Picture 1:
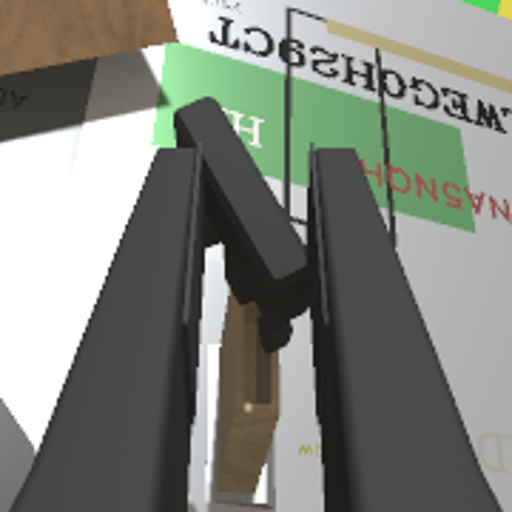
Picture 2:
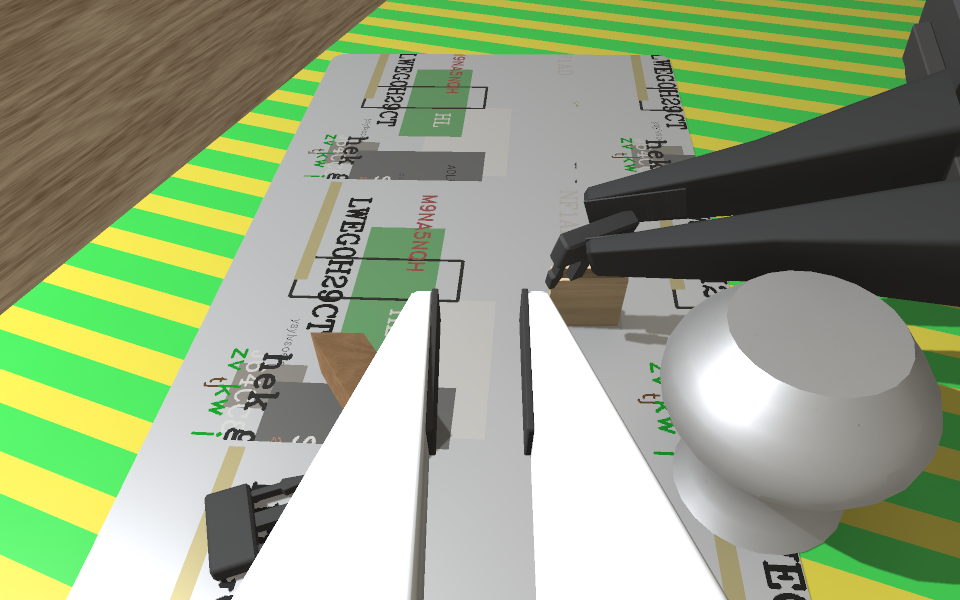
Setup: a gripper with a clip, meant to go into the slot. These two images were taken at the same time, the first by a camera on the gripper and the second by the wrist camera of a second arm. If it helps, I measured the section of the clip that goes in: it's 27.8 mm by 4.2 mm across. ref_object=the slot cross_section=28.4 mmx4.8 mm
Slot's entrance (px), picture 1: (256, 328)
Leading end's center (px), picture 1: (243, 289)
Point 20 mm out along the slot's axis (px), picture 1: (271, 261)
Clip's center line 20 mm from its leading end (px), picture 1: (242, 238)
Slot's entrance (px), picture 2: (589, 273)
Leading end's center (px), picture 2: (573, 275)
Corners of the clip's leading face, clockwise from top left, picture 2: (544, 281), (597, 261), (602, 269), (549, 289)
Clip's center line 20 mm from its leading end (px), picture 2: (587, 251)
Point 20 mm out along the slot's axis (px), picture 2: (594, 243)
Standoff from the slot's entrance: 1.9 mm
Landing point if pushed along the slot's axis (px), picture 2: (573, 278)
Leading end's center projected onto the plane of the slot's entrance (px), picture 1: (242, 295)
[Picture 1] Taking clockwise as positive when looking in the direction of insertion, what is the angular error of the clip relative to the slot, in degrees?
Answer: -28°
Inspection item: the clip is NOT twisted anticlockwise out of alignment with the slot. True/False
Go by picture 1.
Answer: False
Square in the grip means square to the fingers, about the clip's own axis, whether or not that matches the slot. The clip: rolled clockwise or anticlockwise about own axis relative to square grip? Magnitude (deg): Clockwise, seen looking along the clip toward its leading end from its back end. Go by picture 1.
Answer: 28° anticlockwise
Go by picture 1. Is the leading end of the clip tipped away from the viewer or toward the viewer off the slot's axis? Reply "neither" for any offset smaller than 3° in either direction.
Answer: Away
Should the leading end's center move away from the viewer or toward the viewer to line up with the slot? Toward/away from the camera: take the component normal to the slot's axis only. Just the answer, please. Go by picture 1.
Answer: Toward
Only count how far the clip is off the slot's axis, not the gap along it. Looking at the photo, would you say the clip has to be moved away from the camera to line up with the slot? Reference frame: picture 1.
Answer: No
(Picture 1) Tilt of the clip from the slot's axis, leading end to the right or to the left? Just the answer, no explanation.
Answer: Right
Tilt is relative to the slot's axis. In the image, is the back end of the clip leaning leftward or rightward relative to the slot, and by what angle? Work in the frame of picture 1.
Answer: Leftward, 5°
